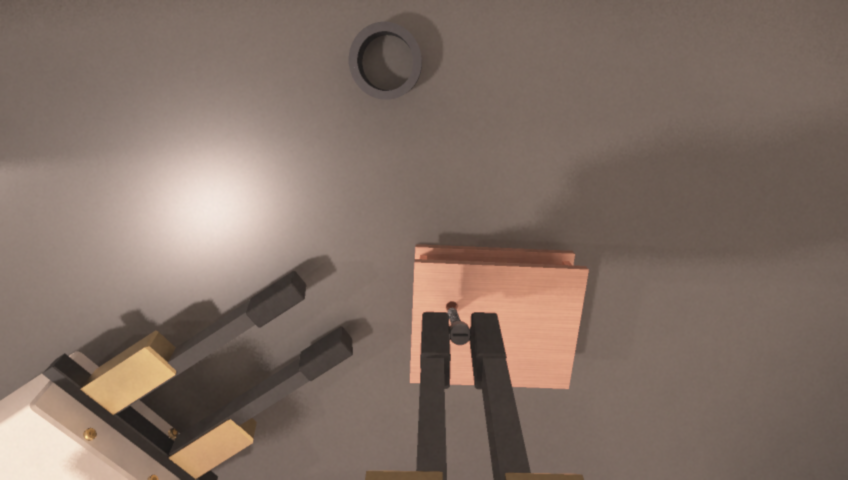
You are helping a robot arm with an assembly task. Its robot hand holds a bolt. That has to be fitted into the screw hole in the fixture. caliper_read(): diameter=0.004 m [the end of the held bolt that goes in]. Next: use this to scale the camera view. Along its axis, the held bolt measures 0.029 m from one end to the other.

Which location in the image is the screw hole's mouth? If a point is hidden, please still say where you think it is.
[452, 307]
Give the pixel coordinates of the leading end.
[452, 312]
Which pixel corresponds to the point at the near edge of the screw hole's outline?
[451, 301]
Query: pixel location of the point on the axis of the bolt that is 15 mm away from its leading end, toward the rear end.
[456, 322]
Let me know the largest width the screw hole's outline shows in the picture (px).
12
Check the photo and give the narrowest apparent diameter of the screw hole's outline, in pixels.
11
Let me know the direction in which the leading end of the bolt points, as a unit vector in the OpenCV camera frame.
[-0.03, -0.11, 0.99]
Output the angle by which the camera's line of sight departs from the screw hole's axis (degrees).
27
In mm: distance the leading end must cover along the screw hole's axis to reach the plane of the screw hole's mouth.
2.9 mm
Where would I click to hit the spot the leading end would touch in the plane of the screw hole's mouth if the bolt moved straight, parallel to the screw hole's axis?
[452, 309]
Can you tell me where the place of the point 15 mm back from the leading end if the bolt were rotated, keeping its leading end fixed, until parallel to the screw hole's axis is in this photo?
[454, 331]
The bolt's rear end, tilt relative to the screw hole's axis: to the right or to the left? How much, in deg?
4 degrees right
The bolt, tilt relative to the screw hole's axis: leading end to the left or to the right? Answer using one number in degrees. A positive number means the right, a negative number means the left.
-4
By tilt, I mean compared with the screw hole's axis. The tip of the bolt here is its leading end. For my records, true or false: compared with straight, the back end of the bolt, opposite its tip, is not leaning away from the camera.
True
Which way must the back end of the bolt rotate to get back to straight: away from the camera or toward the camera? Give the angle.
Away from the camera, 12°
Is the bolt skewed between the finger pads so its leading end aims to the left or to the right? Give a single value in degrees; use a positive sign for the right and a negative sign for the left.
-3
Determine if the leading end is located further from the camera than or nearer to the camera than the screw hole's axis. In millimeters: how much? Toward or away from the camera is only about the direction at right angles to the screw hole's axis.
0.9 mm further
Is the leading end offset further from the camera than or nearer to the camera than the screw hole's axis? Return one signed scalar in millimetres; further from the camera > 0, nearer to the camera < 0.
0.9
